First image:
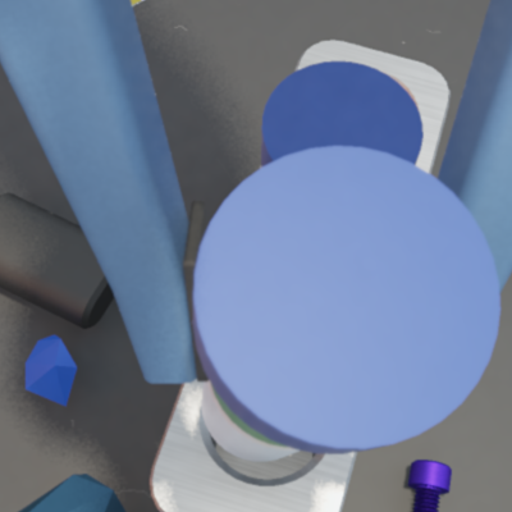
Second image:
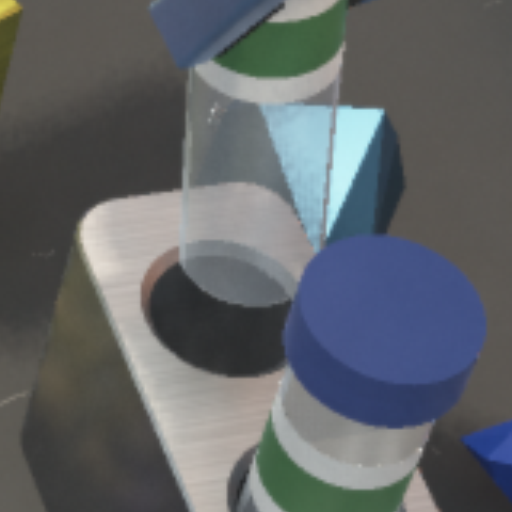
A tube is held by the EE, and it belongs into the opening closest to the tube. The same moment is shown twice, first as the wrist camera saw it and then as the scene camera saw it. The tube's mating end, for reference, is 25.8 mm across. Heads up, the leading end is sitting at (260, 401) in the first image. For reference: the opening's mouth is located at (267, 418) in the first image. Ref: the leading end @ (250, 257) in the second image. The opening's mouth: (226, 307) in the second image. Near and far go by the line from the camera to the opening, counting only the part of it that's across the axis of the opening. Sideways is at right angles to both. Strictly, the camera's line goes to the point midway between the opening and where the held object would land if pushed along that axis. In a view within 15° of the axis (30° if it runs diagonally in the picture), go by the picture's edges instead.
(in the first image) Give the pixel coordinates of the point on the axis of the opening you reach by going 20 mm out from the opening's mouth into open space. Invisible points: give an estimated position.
(269, 394)
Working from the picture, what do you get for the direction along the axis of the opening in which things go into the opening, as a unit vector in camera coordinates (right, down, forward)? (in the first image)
[-0.05, 0.37, 0.93]
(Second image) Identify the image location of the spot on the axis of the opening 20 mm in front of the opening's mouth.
(249, 238)
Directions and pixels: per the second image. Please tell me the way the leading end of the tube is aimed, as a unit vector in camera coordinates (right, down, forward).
[0.06, 0.77, 0.64]
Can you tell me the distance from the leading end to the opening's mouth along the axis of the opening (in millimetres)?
13.8
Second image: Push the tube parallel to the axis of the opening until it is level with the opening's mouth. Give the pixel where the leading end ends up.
(234, 304)
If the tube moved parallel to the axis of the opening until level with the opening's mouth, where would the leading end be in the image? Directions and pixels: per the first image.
(259, 417)
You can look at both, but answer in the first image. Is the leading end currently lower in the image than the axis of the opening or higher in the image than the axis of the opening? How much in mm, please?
0.1 mm higher
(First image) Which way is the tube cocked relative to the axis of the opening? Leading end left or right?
left
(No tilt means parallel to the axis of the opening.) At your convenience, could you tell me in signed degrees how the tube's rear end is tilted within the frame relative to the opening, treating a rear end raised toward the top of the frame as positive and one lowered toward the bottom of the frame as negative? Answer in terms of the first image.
-9°
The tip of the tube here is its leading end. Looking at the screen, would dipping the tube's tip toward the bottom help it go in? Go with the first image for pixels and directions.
Yes
